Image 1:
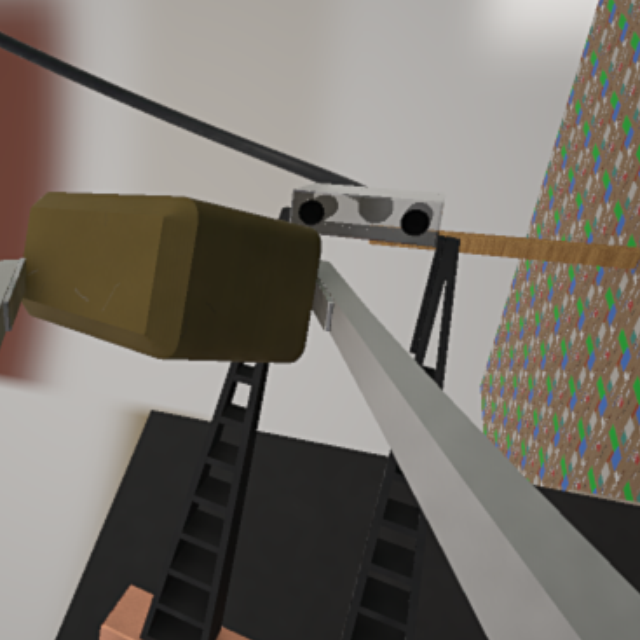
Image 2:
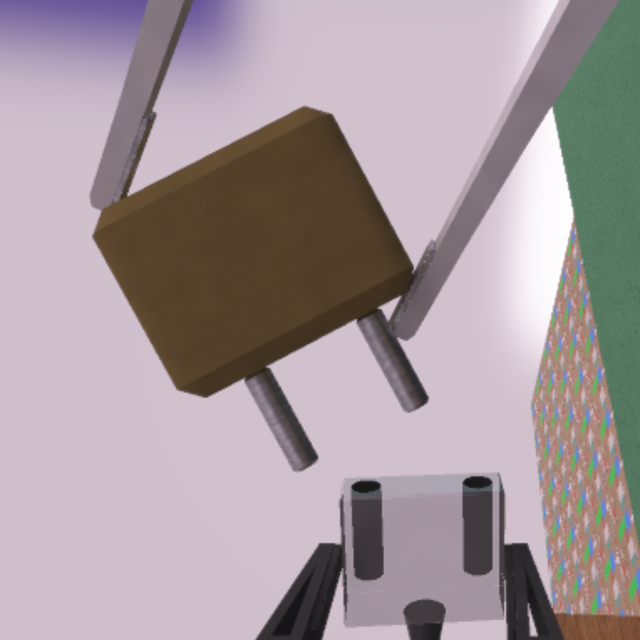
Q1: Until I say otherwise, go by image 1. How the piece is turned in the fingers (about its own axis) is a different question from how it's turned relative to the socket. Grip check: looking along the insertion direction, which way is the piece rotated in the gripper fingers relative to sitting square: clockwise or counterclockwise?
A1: Clockwise

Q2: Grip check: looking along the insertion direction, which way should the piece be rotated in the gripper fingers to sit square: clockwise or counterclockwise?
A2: Counterclockwise

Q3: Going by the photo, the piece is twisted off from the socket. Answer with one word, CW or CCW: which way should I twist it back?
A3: CW

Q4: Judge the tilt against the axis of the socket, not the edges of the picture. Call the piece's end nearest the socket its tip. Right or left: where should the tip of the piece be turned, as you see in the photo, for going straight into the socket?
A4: left

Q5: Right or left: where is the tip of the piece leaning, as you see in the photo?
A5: right

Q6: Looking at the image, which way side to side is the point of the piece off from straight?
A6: Right

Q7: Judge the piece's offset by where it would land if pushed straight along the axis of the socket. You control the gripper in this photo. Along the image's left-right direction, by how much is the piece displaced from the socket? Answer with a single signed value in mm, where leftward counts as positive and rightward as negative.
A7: +9.7 mm

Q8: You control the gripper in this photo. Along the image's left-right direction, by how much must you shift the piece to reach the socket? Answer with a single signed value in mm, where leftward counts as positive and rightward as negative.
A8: -9.7 mm

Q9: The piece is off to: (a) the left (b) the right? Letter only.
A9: a

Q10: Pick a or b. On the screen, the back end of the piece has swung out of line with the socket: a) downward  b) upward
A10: b

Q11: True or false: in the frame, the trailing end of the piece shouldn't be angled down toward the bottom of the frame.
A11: False

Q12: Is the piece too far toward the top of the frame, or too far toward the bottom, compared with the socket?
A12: Too far toward the bottom
